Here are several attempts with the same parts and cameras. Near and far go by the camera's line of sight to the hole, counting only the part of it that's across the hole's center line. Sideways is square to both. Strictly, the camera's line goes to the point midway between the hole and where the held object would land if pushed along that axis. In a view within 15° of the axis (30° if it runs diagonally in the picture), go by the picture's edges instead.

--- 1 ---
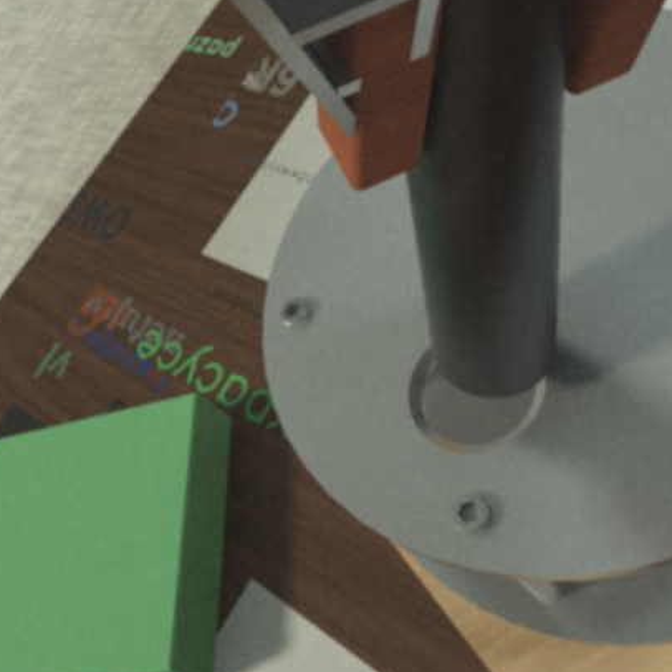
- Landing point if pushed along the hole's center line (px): [507, 365]

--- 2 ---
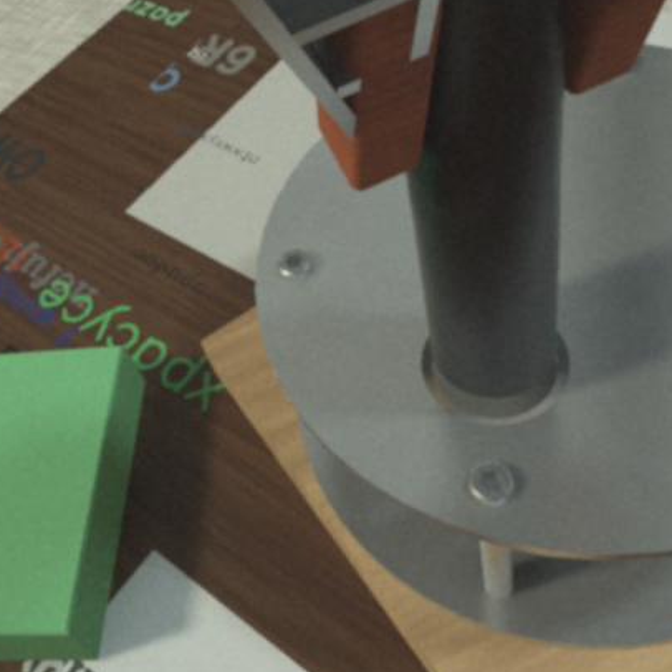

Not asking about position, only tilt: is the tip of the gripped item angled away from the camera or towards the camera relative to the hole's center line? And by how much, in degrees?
0 deg
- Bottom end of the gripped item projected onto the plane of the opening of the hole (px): [494, 360]

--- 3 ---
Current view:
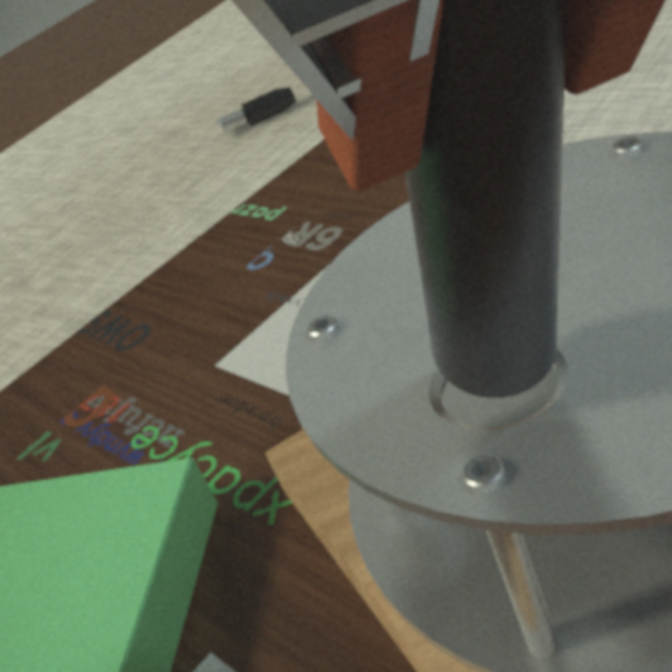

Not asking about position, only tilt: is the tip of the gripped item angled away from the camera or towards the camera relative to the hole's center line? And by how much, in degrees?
Away, 20 deg
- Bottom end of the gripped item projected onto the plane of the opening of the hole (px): [508, 393]

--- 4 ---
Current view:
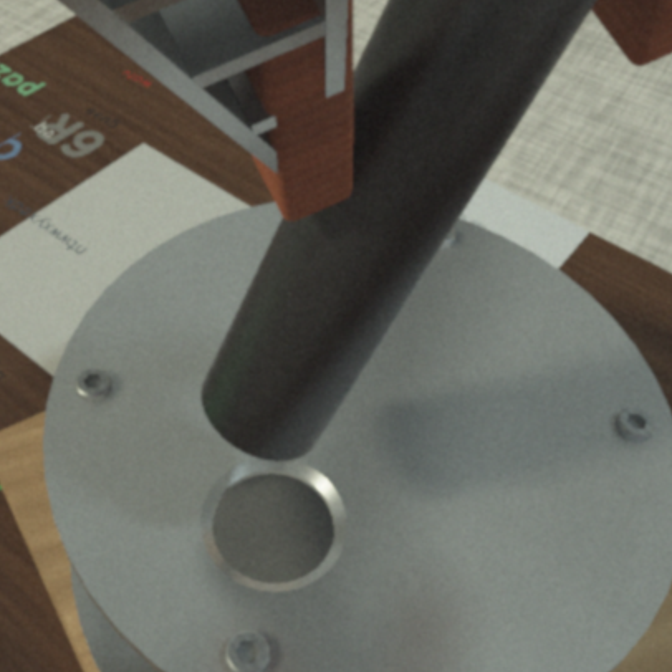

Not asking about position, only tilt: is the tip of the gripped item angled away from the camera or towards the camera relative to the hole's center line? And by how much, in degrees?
Towards, 7 deg
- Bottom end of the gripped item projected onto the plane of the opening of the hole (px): [258, 483]

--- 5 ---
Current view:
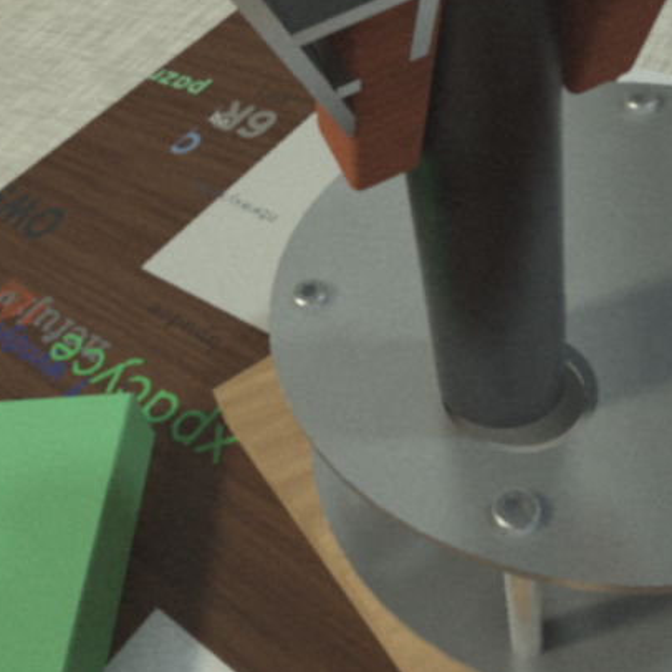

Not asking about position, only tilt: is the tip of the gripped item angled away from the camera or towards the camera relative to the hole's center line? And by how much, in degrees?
0 deg
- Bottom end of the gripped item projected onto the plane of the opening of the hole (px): [501, 384]

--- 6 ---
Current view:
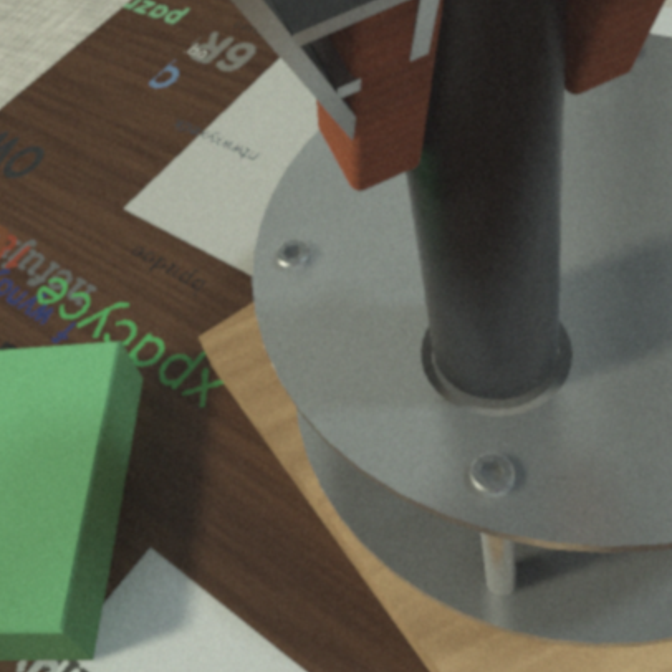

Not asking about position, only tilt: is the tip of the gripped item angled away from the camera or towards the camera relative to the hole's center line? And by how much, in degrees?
0 deg
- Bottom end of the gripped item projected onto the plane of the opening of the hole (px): [495, 350]
